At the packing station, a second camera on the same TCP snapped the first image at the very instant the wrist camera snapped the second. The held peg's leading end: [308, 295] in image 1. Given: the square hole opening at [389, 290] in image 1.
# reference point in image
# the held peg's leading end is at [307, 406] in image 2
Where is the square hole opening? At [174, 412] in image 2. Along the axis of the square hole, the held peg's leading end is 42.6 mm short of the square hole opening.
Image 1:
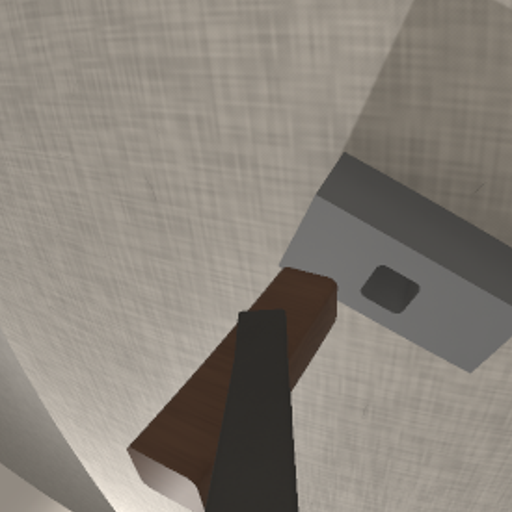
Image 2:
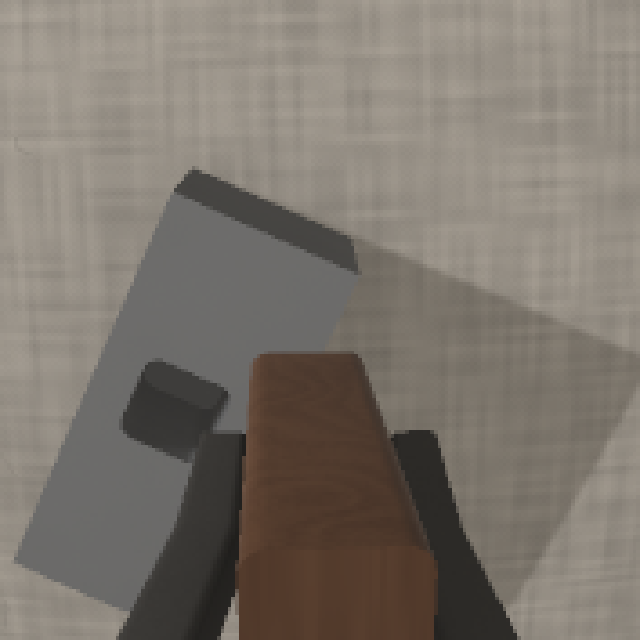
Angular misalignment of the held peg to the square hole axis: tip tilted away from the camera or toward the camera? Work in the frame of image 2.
Away

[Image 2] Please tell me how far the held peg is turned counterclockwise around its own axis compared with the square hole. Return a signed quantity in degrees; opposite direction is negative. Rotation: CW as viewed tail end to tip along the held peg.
25

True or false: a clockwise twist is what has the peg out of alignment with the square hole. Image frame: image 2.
False

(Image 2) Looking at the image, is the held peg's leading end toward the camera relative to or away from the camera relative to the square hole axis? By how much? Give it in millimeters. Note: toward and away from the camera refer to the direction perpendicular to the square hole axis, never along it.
Toward, 23.9 mm

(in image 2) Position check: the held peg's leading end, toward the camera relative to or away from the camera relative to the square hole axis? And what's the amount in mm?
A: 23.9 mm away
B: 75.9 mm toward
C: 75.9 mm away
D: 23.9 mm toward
D
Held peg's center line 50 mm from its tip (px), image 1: [225, 408]
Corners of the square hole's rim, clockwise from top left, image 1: [380, 262], [423, 287], [398, 316], [357, 293]
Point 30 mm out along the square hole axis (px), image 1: [370, 342]
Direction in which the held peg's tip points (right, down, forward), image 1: [0.50, -0.40, 0.77]
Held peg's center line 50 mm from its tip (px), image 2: [323, 527]
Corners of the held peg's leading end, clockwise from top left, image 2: [250, 353], [364, 351], [363, 456], [252, 458]
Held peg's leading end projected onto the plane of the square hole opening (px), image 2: [307, 333]
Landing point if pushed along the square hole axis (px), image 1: [347, 224]
